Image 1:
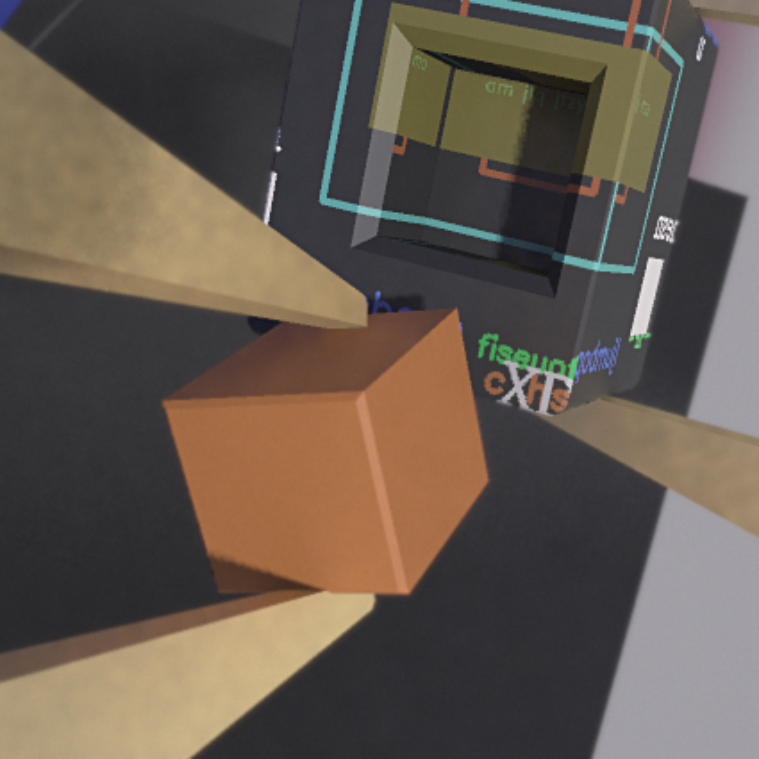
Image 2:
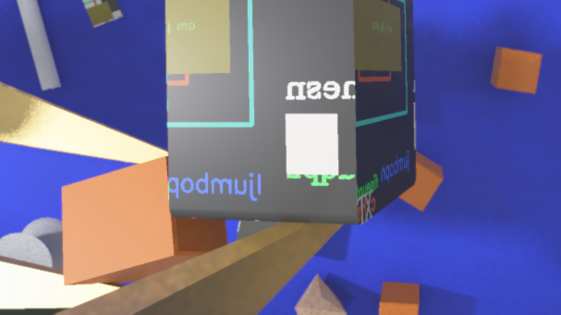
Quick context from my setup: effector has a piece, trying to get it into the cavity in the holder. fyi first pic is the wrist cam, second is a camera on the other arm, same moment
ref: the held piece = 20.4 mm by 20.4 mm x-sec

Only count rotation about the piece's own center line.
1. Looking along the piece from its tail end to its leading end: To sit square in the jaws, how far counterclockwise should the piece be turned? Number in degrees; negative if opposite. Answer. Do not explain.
0

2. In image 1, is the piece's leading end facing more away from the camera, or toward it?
Away
